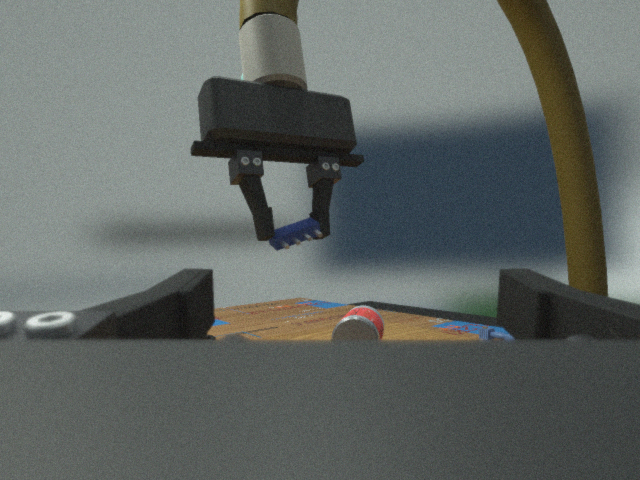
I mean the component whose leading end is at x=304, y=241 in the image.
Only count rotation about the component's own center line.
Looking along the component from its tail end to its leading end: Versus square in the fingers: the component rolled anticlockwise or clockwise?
clockwise

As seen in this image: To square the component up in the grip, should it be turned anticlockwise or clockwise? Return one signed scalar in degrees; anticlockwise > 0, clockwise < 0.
-19

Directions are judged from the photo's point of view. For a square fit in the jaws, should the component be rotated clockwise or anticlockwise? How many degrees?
clockwise, 19°

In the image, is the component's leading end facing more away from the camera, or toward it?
toward

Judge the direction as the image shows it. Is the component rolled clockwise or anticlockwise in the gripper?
anticlockwise
